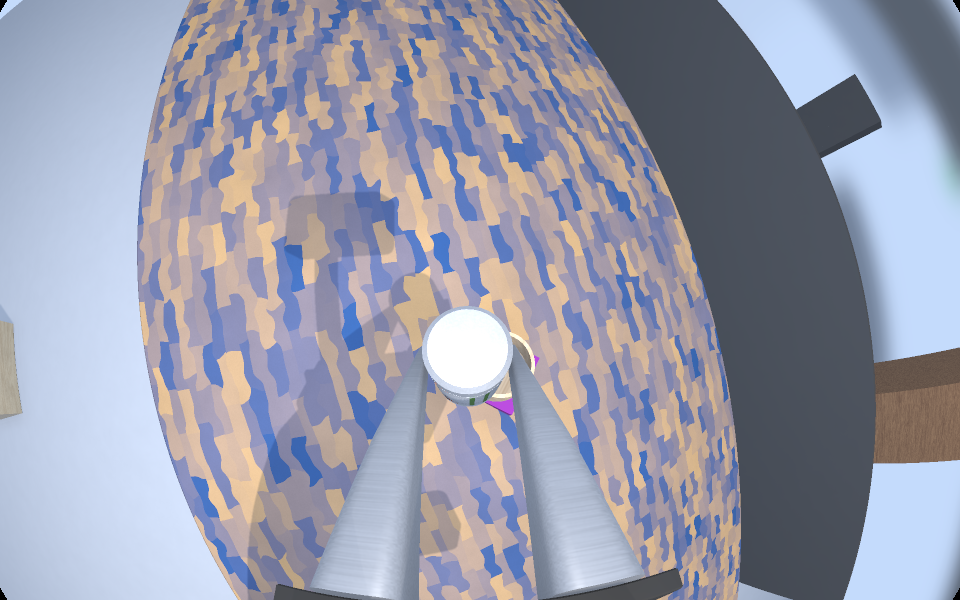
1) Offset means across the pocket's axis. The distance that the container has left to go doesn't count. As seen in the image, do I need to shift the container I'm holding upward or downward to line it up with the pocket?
upward

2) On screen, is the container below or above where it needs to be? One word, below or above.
below

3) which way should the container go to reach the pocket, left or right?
right
